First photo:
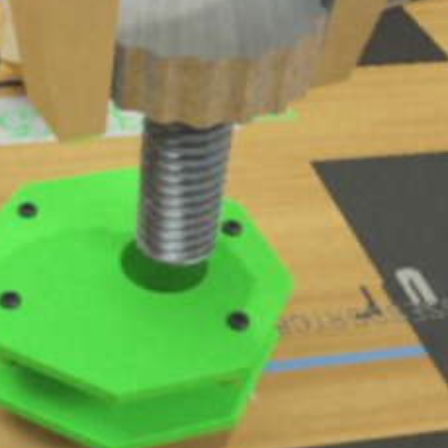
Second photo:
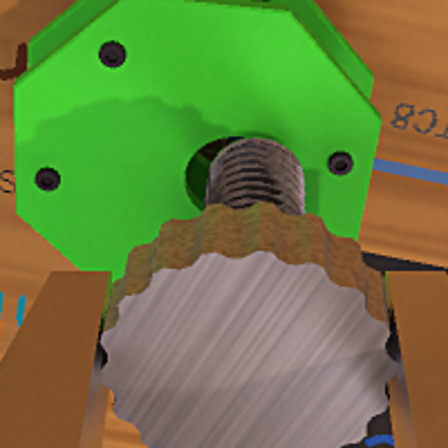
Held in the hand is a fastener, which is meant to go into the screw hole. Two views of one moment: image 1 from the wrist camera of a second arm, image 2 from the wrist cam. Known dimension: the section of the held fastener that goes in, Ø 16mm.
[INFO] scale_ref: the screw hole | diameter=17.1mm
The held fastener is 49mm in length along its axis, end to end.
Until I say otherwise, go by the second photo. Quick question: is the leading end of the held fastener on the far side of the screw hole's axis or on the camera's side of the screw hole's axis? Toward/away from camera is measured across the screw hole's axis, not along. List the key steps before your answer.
The second photo: leading end at (256, 176), screw hole at (235, 180)
The first photo: leading end at (175, 240), screw hole at (163, 262)
Let g be the gap along the axis, d the offset away from the second photo's camera, and s the offset to the right in the second photo
s ≈ 3.5 mm
In the second photo it looks -0.7 mm out along the axis: 0.54 g + 0.84 d - 0.01 s = -0.7
In the first photo it looks 4.6 mm out along the axis: 0.75 g - 0.55 d + 0.37 s = 4.6
Solving: g = 2.6 mm, d = -2.5 mm
Answer: Camera's side
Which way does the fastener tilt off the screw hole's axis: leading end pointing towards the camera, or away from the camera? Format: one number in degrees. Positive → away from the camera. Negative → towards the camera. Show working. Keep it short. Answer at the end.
If it were straight, the fastener would be seen about 33° from end-on
It's seen about 31° from end-on
Its tail end leans 33 - 31 = 2° towards the camera, so its leading end points away from the camera
Answer: +2
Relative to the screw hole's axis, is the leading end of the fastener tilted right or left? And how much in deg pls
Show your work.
Leading end at (256, 176)
30 mm back along its center line: (251, 285)
If it were straight, that would be at (257, 290)
The difference has a component of 6.5 px left
At about 7.01 px/mm, that's 6.5 / 7.01 = 0.9 mm
Its tail end leans asin(0.9 / 30) = 2° that way, so its leading end points right
Answer: Right, 2 degrees
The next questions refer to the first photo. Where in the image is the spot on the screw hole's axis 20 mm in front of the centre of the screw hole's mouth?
(176, 178)
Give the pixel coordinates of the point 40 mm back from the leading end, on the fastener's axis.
(195, 51)
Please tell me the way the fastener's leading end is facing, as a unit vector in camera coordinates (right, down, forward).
[0.01, 0.73, 0.68]
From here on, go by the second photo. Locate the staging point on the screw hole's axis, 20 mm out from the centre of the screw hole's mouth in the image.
(233, 251)
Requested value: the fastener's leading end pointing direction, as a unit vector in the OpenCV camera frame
[0.03, -0.57, 0.82]
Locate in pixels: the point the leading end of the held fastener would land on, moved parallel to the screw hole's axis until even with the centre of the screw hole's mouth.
(256, 168)
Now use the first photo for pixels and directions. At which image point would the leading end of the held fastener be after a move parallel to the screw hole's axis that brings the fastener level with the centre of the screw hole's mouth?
(173, 250)
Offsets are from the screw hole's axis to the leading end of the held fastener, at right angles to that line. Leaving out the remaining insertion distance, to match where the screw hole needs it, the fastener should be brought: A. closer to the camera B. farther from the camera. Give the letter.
A
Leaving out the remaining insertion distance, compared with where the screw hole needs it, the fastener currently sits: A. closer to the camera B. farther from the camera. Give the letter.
B
